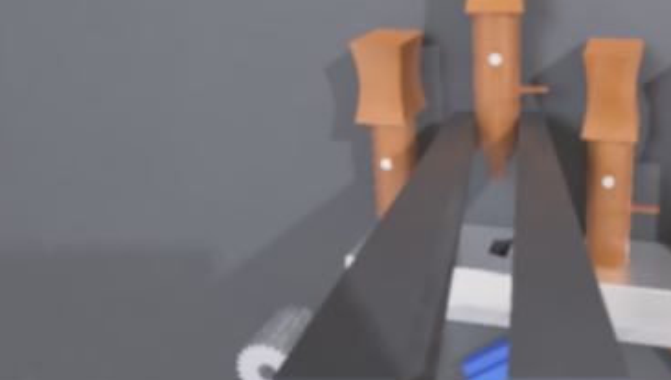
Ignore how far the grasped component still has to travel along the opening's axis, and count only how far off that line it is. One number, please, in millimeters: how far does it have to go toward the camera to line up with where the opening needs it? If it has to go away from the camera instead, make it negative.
-1.8 mm

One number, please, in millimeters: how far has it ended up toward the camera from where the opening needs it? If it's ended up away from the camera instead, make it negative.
+1.8 mm

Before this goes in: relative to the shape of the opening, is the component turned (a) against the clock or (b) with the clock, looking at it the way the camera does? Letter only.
a
